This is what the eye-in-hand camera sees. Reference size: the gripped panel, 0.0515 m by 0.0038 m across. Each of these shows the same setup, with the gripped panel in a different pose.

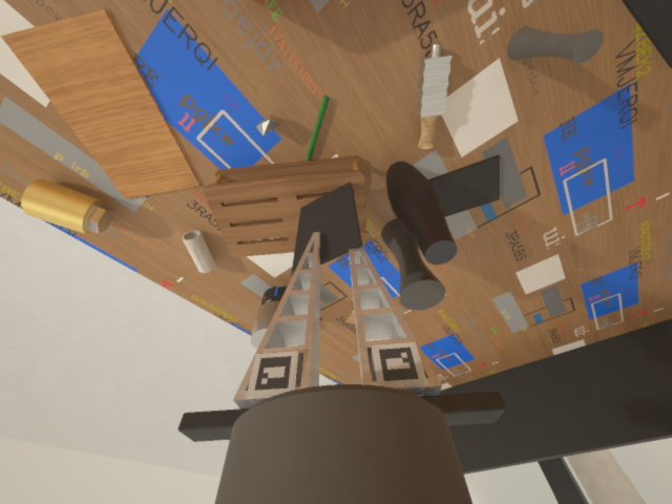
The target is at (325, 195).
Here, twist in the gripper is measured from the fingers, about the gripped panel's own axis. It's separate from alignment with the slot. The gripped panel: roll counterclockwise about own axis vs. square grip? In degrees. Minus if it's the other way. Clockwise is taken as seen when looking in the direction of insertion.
24

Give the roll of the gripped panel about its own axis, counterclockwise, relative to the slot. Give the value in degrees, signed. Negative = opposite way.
24

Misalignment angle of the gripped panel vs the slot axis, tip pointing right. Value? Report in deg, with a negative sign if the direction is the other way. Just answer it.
0
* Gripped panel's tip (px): (325, 196)
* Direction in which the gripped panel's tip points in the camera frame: [-0.03, -0.64, 0.77]

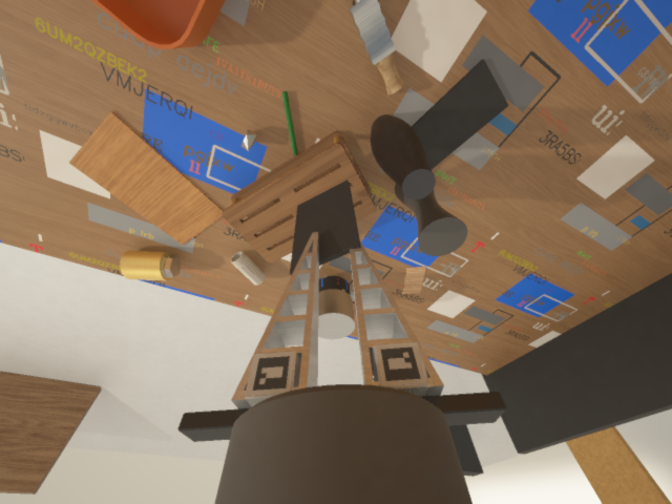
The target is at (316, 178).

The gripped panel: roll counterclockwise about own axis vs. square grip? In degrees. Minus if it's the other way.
23

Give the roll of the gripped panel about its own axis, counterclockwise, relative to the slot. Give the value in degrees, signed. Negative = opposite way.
-1

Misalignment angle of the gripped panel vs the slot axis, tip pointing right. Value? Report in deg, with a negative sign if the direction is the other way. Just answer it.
-1
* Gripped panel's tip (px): (322, 194)
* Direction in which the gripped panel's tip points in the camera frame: [-0.05, -0.66, 0.75]

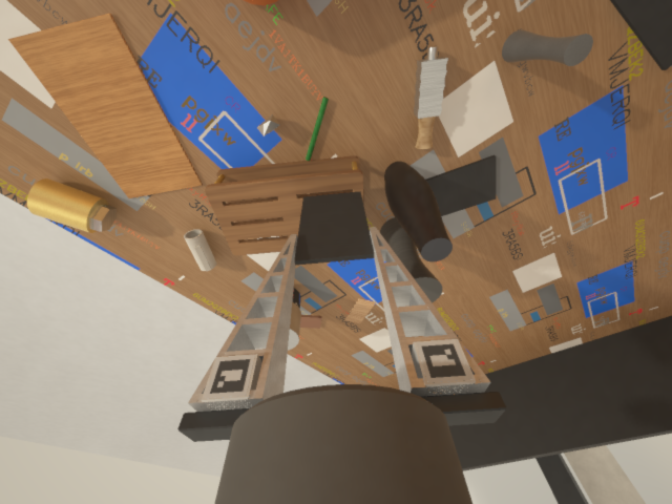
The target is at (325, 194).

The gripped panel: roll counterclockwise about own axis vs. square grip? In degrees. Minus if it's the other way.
0

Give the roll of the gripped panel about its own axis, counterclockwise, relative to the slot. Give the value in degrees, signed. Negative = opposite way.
0

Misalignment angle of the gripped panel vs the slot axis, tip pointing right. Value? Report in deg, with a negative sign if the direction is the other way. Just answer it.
0
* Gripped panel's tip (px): (332, 195)
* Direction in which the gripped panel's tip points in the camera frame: [-0.03, -0.64, 0.77]

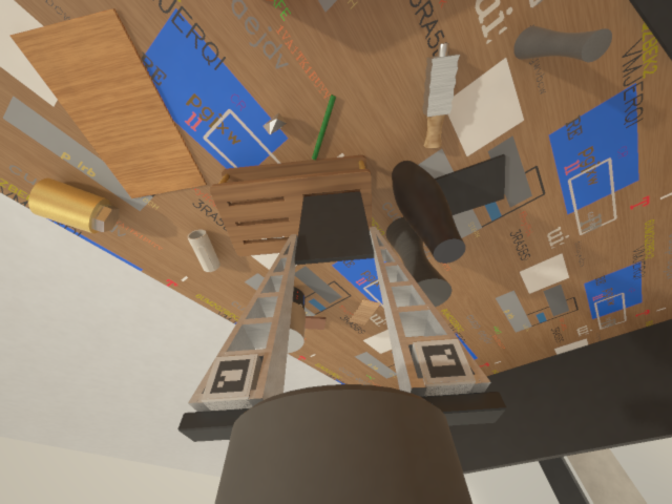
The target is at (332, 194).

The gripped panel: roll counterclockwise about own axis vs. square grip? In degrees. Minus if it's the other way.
0

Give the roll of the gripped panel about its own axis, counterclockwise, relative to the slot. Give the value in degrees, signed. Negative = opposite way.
0

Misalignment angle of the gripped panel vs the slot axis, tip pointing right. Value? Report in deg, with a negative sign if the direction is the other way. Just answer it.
0
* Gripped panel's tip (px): (332, 195)
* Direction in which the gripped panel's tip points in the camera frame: [-0.03, -0.64, 0.77]

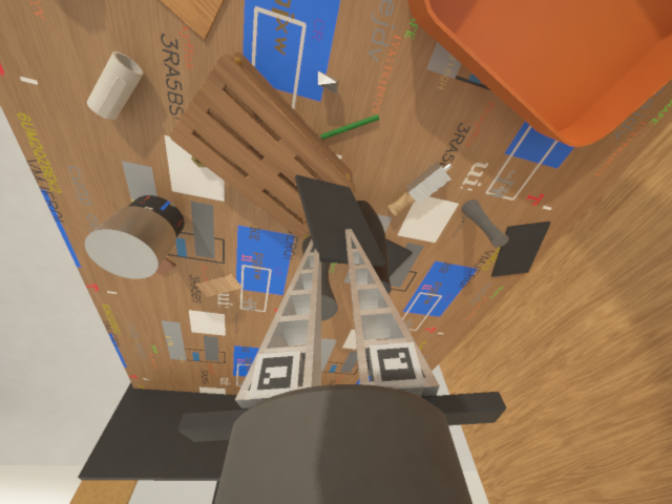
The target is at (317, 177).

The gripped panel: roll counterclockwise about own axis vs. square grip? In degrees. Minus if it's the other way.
-31

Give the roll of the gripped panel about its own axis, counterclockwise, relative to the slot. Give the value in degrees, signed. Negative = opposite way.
23

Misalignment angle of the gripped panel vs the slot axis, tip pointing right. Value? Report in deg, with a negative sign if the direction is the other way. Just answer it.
-13
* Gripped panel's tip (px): (323, 182)
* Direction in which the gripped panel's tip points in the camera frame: [-0.26, -0.76, 0.59]

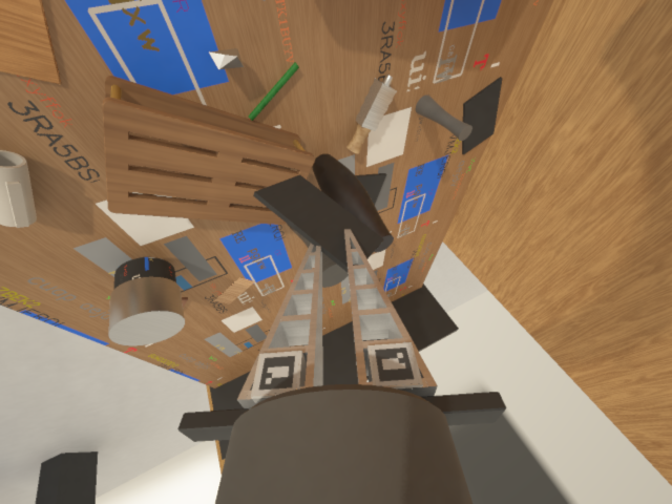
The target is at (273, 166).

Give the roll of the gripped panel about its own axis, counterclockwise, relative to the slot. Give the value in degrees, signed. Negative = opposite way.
6

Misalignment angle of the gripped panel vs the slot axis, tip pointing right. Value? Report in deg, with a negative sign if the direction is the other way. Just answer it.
-21
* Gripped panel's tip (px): (278, 184)
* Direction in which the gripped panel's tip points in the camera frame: [-0.77, -0.62, 0.14]

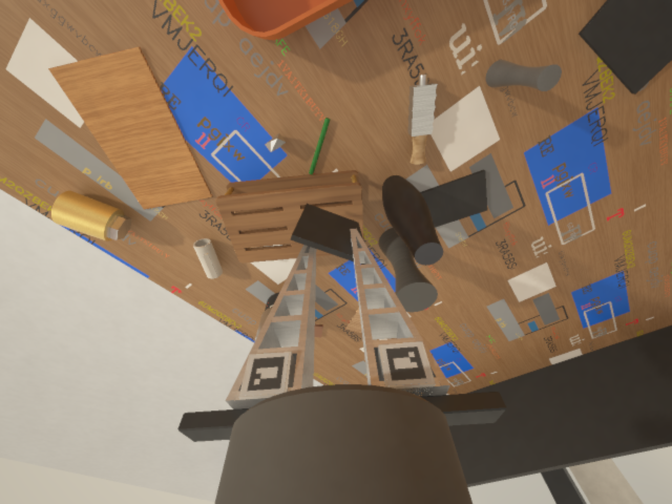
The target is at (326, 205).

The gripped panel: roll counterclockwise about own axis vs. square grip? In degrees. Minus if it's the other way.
-26

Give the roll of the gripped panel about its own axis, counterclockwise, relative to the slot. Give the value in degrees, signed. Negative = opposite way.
-26

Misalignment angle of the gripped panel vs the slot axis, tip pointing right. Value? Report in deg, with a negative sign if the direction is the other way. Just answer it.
2
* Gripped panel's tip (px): (332, 214)
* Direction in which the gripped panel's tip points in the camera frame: [0.00, -0.39, 0.92]

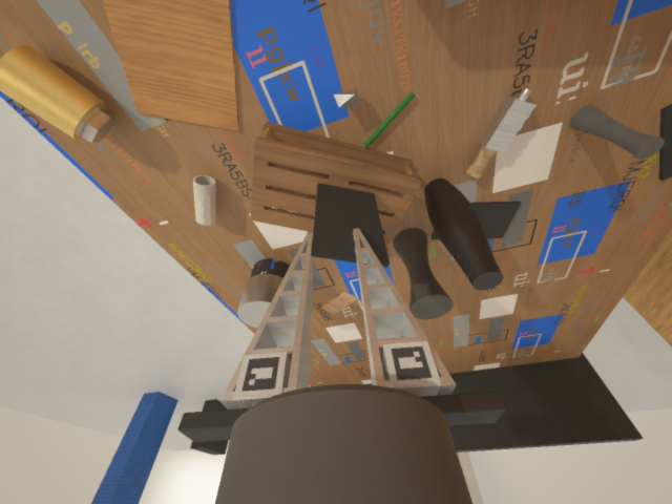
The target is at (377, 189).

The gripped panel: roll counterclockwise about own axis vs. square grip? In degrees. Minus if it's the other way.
-17

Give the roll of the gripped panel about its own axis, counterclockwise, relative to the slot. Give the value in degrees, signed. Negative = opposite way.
3

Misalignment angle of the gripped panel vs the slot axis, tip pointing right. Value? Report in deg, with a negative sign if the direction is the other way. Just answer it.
0
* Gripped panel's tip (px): (346, 189)
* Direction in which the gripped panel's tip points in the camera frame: [-0.01, -0.69, 0.72]
